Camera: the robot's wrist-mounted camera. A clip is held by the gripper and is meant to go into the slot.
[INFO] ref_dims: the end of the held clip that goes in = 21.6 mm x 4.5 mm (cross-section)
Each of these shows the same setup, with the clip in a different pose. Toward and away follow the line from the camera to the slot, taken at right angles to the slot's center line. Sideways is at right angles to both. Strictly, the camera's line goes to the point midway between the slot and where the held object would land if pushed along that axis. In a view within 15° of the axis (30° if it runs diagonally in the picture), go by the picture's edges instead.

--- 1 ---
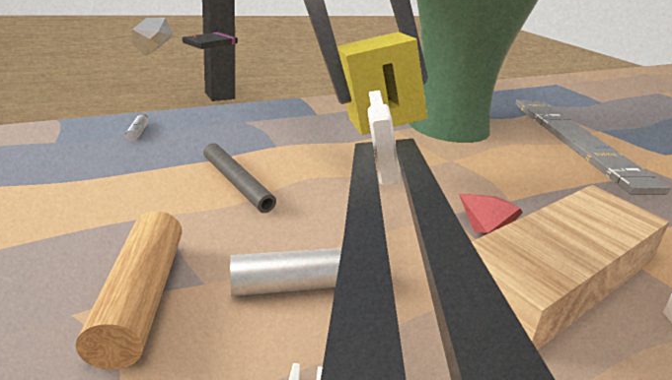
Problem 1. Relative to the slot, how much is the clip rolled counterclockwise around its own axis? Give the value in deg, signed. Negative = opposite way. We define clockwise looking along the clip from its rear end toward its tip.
-1
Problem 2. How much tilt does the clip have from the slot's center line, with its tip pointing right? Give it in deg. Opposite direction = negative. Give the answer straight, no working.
11
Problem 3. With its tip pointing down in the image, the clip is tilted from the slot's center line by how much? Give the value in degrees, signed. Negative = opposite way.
-2
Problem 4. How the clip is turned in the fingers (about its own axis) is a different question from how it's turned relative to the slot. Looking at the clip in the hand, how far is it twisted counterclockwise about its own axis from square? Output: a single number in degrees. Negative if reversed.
5
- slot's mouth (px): (391, 86)

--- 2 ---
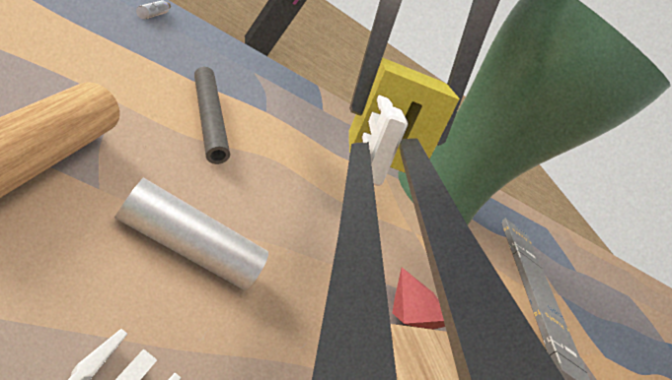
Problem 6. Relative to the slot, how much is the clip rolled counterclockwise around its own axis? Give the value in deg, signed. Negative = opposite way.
2
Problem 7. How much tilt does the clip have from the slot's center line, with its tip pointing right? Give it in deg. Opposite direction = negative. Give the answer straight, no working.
-1
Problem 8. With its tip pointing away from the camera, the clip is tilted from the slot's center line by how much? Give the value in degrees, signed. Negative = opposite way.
2
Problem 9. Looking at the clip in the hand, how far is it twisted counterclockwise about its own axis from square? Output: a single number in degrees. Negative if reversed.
-25
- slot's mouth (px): (406, 126)

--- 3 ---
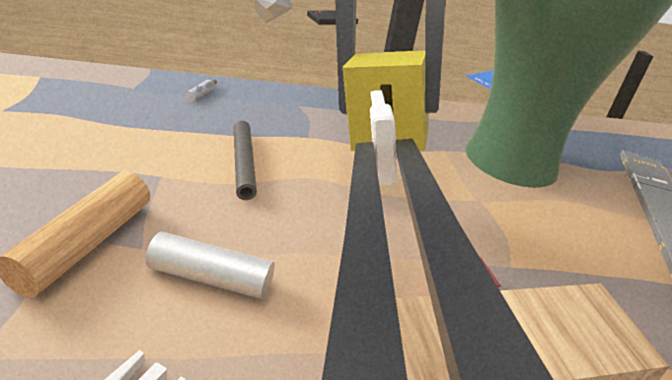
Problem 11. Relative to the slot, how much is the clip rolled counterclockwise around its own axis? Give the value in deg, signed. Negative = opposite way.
0
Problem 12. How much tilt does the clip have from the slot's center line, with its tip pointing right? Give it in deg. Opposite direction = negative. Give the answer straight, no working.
-11
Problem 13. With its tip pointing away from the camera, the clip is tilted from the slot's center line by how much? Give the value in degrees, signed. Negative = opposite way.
6
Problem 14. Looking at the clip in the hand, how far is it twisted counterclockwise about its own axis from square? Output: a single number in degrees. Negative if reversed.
0
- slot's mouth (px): (387, 108)

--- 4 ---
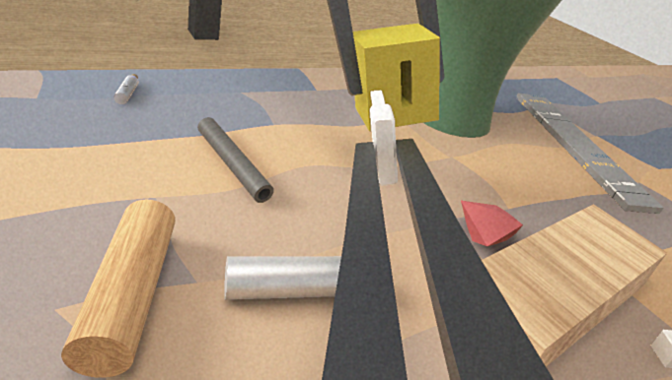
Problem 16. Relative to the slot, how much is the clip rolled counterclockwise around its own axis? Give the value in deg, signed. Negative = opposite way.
0
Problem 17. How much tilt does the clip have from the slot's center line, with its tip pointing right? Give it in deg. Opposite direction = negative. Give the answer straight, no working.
12
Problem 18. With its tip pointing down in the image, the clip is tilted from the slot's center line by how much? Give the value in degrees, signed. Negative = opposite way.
5
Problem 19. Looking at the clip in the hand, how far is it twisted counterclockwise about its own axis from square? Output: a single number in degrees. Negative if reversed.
0
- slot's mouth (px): (406, 84)

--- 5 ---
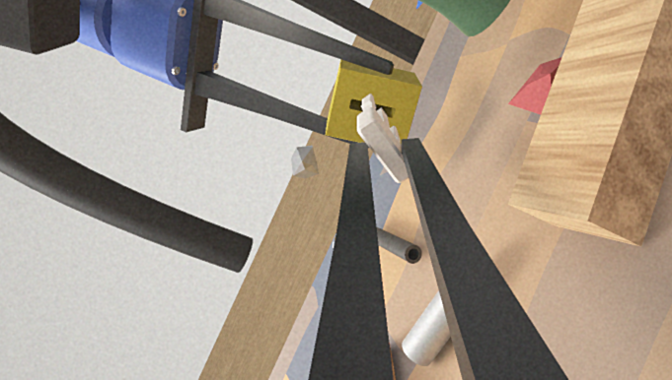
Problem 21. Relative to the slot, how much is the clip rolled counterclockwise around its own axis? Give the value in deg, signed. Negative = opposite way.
-41
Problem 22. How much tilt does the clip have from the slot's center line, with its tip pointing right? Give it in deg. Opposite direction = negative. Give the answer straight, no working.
0
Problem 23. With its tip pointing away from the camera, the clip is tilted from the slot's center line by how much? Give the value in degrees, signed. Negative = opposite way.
1
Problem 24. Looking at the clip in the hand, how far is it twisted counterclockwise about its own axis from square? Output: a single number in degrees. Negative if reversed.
31
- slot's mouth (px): (372, 108)

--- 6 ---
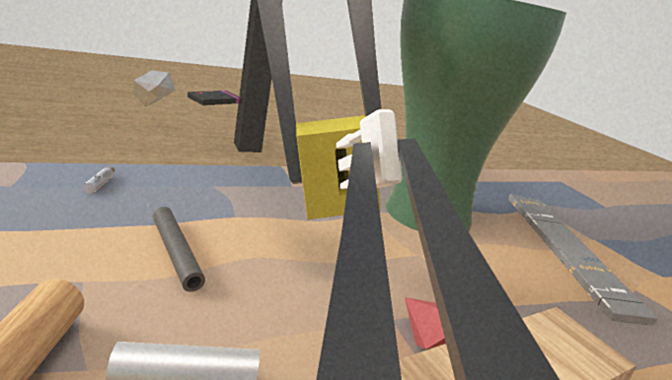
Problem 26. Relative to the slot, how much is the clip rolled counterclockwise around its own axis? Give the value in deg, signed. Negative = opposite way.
-6
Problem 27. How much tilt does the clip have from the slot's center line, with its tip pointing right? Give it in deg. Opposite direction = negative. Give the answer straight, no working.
-23
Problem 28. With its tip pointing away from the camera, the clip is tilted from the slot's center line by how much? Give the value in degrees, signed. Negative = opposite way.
18
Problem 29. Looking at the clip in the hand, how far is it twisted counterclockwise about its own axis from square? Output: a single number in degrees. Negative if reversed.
1
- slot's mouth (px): (342, 172)

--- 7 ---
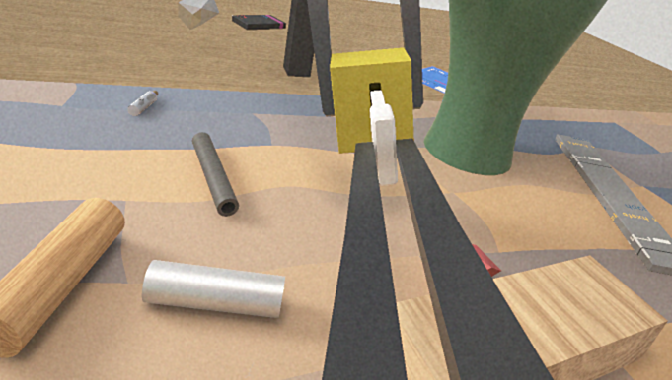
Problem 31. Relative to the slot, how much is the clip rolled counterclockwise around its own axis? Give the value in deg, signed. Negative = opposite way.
0
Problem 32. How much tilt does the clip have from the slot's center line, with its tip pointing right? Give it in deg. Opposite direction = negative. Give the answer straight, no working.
0
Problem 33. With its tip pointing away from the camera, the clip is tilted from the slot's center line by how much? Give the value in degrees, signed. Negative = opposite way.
0
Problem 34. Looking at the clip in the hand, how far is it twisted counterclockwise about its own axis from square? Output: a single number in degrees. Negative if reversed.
0
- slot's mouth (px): (376, 107)

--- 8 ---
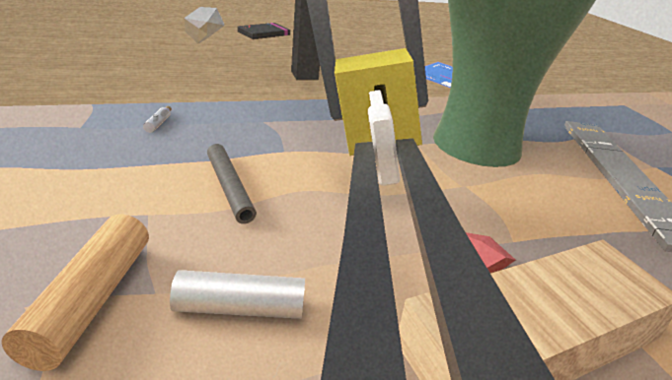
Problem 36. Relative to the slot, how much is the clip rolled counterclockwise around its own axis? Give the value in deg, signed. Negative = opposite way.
0
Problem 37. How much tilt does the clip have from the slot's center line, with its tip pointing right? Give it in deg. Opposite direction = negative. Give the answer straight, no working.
0
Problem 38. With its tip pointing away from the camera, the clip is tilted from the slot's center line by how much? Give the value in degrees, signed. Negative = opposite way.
0
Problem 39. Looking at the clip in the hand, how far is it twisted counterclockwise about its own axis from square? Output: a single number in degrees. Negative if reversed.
4
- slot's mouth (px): (382, 108)
